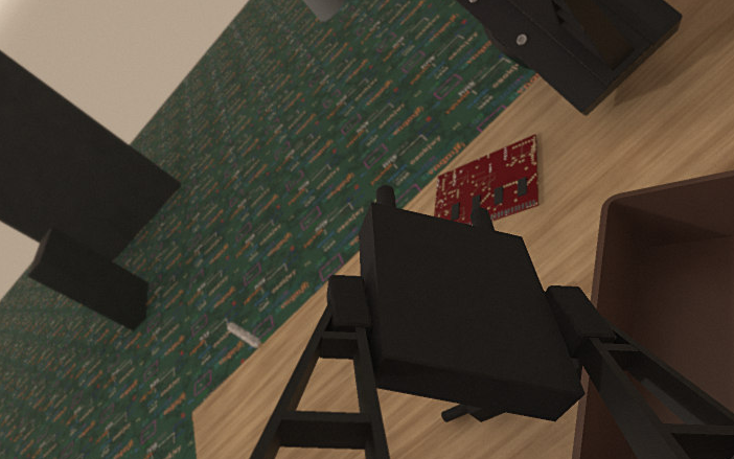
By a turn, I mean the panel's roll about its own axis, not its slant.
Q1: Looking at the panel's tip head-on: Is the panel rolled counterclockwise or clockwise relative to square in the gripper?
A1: Counterclockwise
